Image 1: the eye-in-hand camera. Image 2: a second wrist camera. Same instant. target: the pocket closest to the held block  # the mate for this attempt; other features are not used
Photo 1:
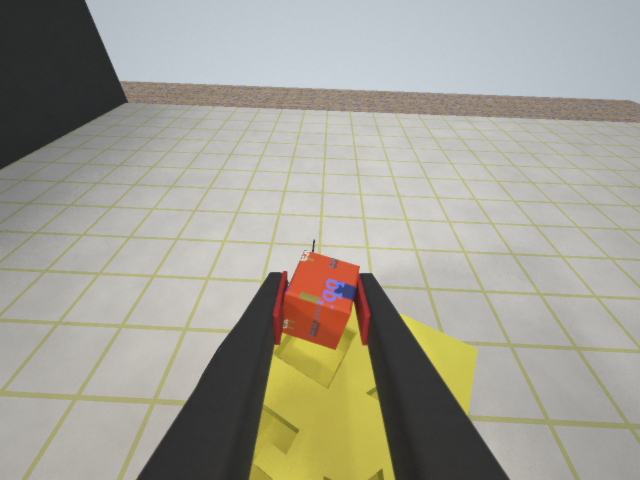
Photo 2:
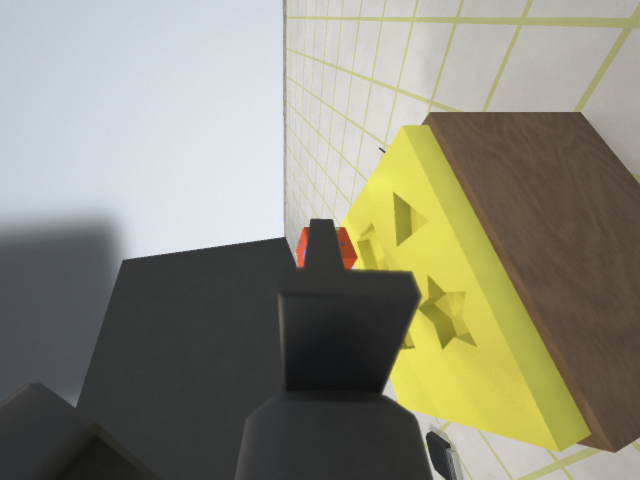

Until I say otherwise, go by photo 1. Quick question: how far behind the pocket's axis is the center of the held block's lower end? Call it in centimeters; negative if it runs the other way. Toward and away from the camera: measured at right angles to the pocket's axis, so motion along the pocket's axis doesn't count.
0.34

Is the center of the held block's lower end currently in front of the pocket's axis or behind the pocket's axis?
Behind

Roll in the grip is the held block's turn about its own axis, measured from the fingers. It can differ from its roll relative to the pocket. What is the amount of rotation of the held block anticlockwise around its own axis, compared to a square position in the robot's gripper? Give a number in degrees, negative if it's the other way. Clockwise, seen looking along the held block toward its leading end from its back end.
-14

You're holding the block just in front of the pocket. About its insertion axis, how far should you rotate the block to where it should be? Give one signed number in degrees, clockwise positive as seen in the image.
+16°

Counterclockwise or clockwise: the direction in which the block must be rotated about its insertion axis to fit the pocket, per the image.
clockwise

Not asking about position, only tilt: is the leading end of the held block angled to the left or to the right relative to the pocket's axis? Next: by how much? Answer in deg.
Left, 8°

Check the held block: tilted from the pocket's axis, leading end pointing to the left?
Yes
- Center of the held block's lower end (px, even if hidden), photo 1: [314, 317]
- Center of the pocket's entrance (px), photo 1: [315, 342]
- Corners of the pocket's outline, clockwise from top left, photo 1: [306, 306], [355, 332], [327, 386], [273, 352]
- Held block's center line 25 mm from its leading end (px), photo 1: [325, 278]
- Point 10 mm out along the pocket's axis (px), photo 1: [315, 330]
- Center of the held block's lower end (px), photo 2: [345, 254]
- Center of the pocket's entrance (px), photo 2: [370, 253]
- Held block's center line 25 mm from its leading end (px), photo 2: [303, 255]
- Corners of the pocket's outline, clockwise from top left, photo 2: [371, 222], [387, 267], [368, 281], [355, 242]
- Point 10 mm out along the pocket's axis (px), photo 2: [354, 256]
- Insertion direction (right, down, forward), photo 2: [0.94, -0.14, 0.30]
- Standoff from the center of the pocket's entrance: 1.38 cm
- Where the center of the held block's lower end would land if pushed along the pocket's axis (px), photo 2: [367, 250]
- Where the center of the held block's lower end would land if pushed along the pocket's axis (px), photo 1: [314, 334]

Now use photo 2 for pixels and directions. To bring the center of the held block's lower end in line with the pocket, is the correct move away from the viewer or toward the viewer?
Toward

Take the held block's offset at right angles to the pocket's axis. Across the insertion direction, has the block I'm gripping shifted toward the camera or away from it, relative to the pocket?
It has shifted away from the camera.
